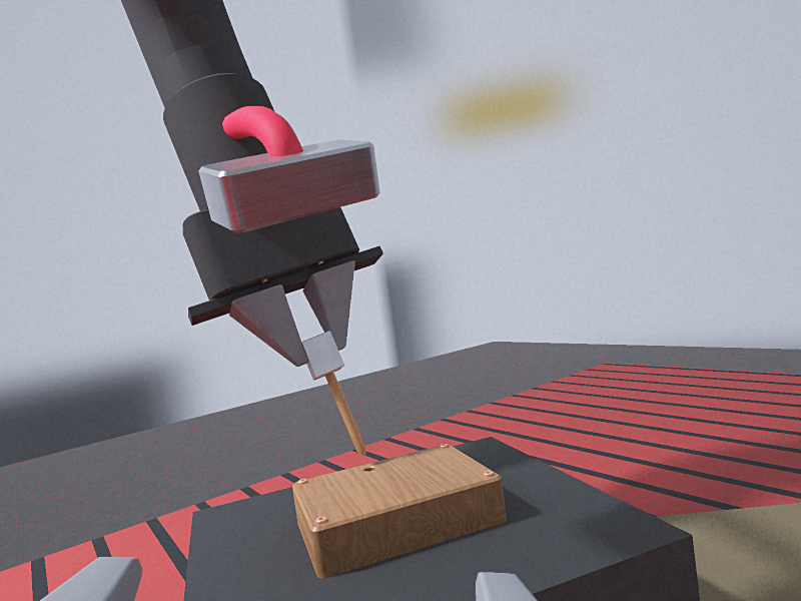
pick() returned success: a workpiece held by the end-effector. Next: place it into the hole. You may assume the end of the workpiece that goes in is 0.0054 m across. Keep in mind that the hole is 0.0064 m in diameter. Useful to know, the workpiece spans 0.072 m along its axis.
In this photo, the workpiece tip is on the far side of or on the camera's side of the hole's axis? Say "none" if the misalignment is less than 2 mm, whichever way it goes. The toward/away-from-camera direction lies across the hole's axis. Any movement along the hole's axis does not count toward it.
Far side

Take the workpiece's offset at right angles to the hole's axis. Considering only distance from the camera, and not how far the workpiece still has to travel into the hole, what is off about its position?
It is too far from the camera

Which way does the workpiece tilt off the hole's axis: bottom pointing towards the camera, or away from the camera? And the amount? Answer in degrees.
Towards, 12°

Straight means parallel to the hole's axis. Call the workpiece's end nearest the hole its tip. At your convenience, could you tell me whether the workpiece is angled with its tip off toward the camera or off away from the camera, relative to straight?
Toward

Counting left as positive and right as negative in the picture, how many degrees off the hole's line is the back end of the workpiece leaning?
15°

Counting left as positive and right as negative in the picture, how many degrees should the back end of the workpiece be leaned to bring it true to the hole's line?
-15°
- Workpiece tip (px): (363, 455)
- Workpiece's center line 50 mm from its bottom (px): (329, 373)
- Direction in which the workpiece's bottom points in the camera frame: [0.41, 0.90, -0.13]
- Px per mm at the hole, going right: 1.8
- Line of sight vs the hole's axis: 71°
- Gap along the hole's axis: 6.4 mm
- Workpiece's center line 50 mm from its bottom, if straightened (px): (351, 367)
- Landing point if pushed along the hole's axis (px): (365, 466)
